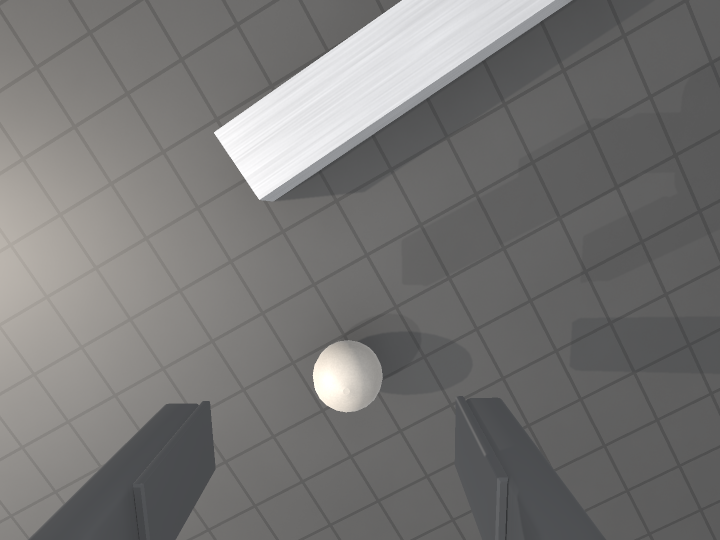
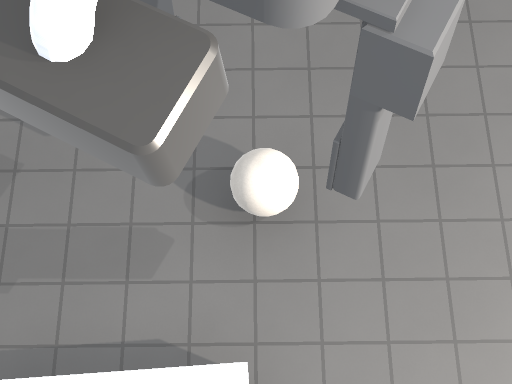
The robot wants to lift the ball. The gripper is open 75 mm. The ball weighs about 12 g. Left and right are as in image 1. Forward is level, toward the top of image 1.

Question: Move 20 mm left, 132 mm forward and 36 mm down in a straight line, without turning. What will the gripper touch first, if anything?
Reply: Nothing
